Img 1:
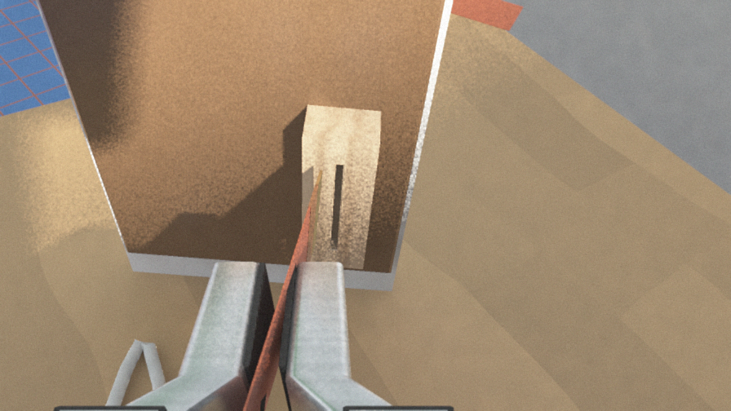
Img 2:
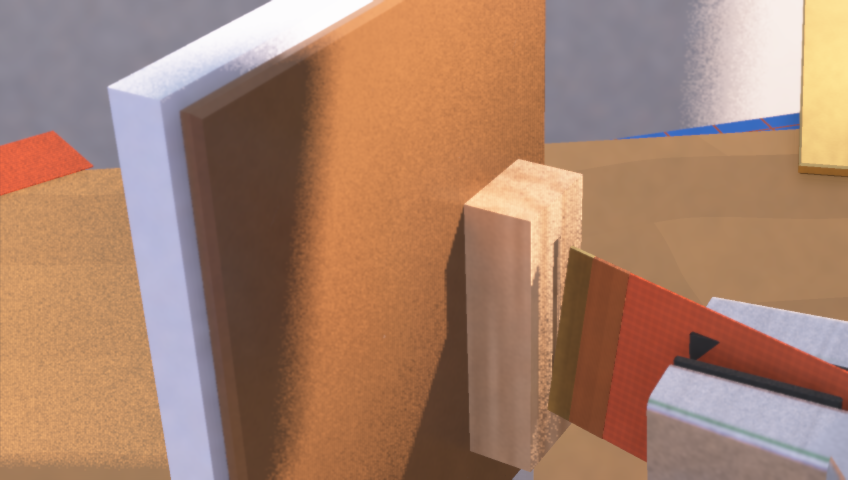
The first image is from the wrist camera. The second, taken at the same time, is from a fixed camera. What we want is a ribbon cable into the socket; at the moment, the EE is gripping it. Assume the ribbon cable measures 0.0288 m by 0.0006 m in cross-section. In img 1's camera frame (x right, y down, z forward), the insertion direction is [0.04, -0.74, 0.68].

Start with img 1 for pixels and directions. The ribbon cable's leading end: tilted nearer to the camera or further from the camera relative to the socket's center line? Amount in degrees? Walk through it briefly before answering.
If it were straight, the ribbon cable would be seen about 48° from end-on
It's seen about 54° from end-on
Its rear end leans 54 - 48 = 6° further from the camera, so its leading end points nearer to the camera
=> 6 degrees nearer

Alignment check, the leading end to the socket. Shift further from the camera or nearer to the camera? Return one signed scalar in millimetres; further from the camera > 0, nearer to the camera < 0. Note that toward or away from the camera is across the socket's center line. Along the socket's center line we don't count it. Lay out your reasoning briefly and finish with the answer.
Img 1: leading end at (317, 210), socket at (336, 211)
Img 2: leading end at (559, 330), socket at (556, 326)
Let g be the gap along the axis, d the offset away from img 1's camera, and s the offset to the right in img 1
s ≈ -4.4 mm
In img 1 it looks 0.2 mm out along the axis: 0.75 g + 0.67 d + 0.01 s = 0.2
In img 2 it looks 0.4 mm across the axis (down is positive): 0.82 d - 0.57 s = 0.4
Solving: g = 2.6 mm, d = -2.6 mm
=> 2.6

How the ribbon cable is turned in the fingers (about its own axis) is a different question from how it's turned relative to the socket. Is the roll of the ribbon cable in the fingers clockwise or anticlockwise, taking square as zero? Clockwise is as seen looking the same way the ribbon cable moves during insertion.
clockwise

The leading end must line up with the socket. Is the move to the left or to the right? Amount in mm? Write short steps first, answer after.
Leading end at (317, 210), socket at (336, 211)
Gap along the axis ≈ 2.7 mm
Pushed straight in, it lands at (318, 201)
Its miss has a component of 18.7 px to the left
Scale that way ≈ 4.27 px/mm
Offset = 18.7 / 4.27 = 4.4 mm
=> 4.4 mm right

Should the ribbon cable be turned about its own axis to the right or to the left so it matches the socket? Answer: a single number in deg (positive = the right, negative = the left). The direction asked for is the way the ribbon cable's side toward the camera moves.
-3

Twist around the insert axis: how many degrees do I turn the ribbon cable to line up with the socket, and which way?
3°, counterclockwise

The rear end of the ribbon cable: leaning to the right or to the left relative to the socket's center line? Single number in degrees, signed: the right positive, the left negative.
-8
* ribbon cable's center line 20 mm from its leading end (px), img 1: (294, 284)
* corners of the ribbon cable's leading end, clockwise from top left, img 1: (319, 171), (322, 172), (315, 243), (313, 242)
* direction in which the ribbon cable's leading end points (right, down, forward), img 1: [0.19, -0.77, 0.61]
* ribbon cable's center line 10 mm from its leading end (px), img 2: (616, 358)
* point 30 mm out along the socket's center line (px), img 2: (746, 383)
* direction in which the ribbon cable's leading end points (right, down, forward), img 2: [-0.76, -0.37, 0.53]
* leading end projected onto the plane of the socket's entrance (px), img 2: (543, 325)

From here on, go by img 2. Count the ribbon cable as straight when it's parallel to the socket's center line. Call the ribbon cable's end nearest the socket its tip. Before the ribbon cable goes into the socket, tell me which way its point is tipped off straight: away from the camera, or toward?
Away

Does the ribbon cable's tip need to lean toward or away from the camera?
It needs to lean toward the camera.
